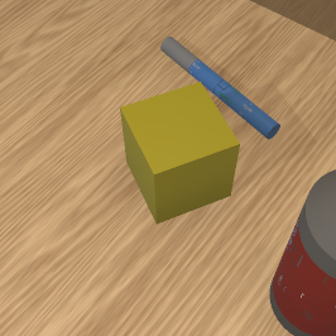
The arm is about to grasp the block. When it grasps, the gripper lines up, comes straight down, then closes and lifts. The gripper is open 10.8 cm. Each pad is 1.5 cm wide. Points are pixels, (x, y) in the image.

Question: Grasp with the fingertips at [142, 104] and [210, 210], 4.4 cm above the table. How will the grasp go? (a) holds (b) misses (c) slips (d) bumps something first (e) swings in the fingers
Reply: a
